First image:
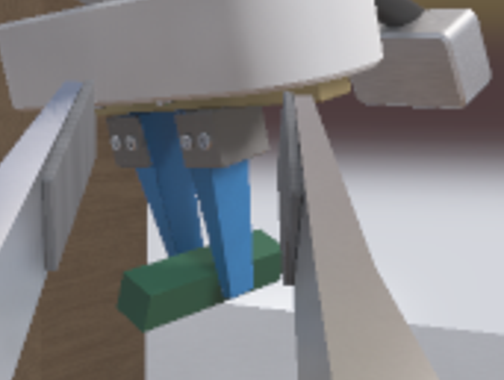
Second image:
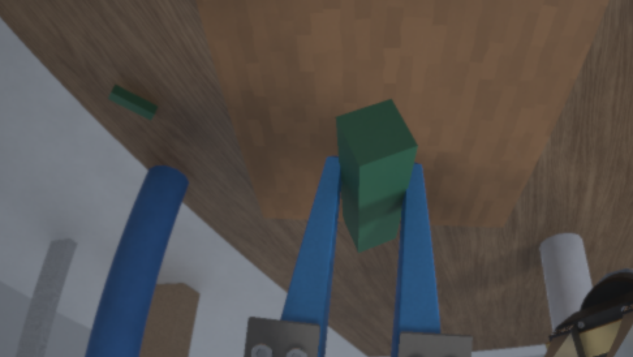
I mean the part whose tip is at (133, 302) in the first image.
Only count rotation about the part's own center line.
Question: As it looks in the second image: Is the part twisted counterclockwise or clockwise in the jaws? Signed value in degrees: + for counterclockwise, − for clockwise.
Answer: 28
